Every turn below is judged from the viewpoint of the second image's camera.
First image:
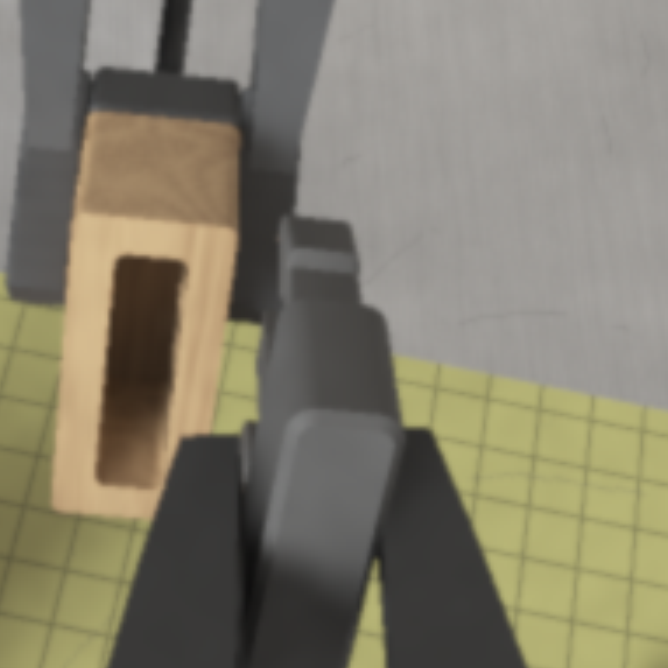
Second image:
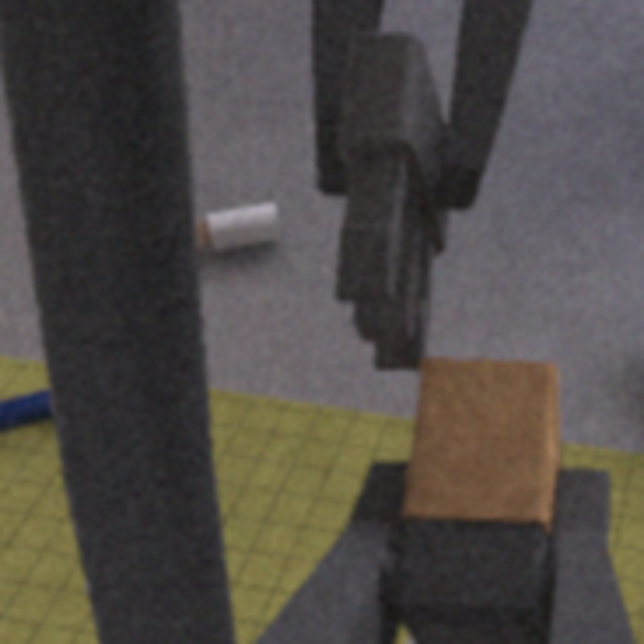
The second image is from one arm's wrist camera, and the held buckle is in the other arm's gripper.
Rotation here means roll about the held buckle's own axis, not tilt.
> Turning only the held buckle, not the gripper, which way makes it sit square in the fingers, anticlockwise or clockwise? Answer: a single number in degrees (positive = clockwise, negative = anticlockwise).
11
